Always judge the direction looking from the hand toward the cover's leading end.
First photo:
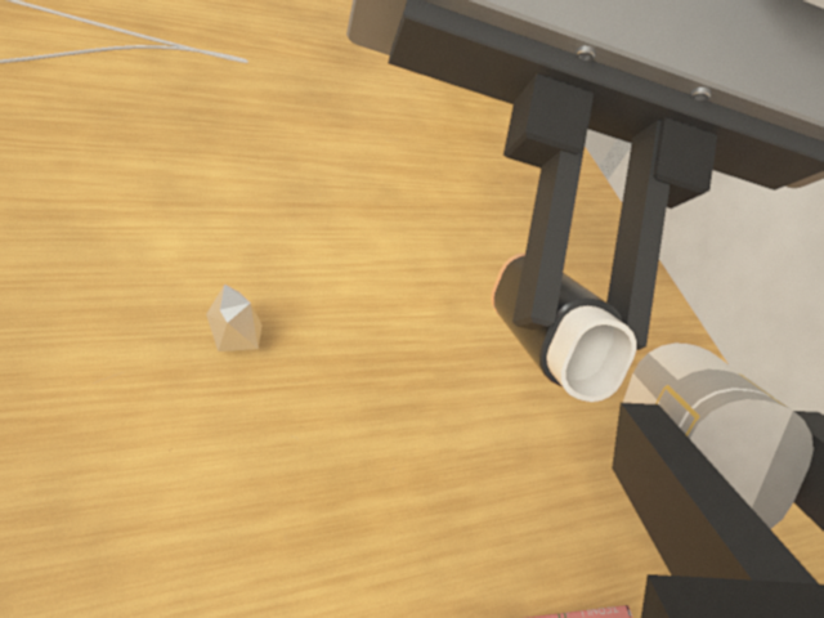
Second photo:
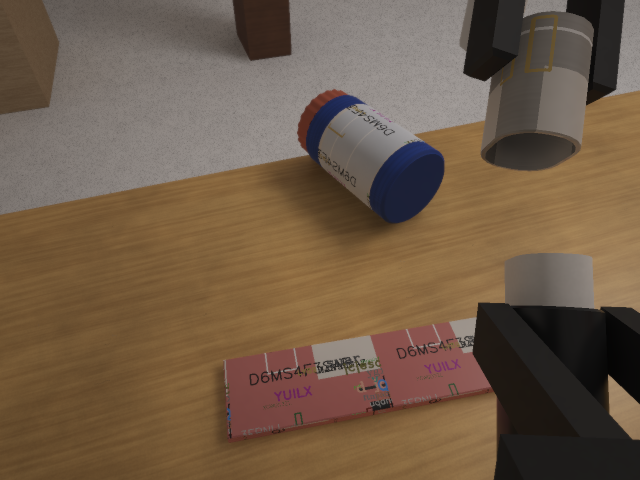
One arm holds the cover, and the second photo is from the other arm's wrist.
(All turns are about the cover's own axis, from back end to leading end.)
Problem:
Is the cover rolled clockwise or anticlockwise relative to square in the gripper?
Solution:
Clockwise
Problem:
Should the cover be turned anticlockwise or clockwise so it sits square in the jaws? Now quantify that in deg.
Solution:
Anticlockwise, 11 degrees
